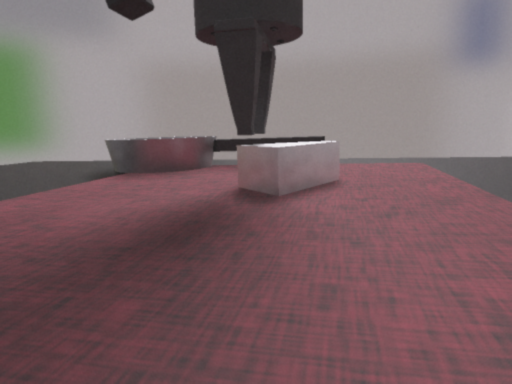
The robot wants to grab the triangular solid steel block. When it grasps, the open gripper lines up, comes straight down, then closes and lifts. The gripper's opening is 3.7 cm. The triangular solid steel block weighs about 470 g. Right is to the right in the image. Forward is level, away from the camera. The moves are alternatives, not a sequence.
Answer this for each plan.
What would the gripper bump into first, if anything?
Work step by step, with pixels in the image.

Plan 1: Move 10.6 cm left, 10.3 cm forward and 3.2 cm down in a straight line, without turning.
Path of the gripper's tip: (252, 134) to (148, 169)
Height above the table: 3.8 cm to 0.6 cm
After 12.9 cm, a finger hits the pan at (164, 138).
Answer: The pan

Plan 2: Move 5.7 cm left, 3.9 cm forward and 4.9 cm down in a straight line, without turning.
Path of the gripper's tip: (252, 134) to (186, 196)
Height above the table: 3.8 cm to -1.1 cm
After 6.6 cm, a finger hits the table at (202, 180).
Answer: The table

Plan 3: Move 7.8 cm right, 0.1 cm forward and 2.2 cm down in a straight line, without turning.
Path of the gripper's tip: (252, 134) to (363, 162)
Height above the table: 3.8 cm to 1.6 cm
After 2.8 cm, a finger hits the triangular solid steel block at (299, 142).
Answer: The triangular solid steel block
